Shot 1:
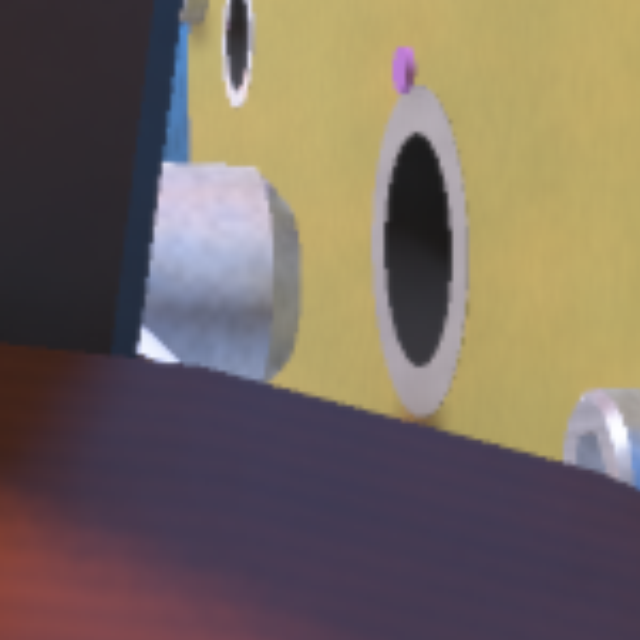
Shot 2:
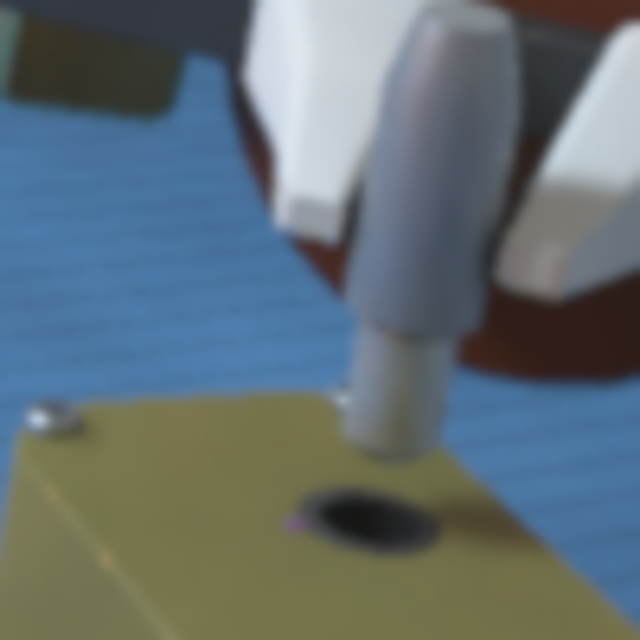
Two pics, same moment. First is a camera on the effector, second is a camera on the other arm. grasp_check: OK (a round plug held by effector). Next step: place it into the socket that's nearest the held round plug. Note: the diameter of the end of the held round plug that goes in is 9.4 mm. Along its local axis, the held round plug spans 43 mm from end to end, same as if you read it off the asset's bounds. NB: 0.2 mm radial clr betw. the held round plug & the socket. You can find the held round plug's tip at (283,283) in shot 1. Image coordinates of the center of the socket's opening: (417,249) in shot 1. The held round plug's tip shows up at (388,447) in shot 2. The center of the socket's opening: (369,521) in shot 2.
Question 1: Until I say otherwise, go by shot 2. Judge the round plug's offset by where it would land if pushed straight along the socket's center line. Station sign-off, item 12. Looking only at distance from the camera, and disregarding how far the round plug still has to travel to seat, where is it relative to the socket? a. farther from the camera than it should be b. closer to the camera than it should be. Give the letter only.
a
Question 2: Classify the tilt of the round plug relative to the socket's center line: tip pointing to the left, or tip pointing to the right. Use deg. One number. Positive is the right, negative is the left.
0
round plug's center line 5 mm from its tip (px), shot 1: (162,278)
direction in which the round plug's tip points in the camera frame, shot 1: [1.00, 0.05, 0.04]
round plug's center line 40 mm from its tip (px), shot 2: (461,41)
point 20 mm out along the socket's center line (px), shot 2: (407,318)
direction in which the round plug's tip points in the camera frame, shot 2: [-0.17, 0.97, 0.16]
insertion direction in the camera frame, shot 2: [-0.18, 0.97, 0.13]
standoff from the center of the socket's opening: 6 mm
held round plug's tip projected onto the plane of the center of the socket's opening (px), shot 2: (376,510)
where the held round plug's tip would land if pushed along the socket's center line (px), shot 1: (434,286)
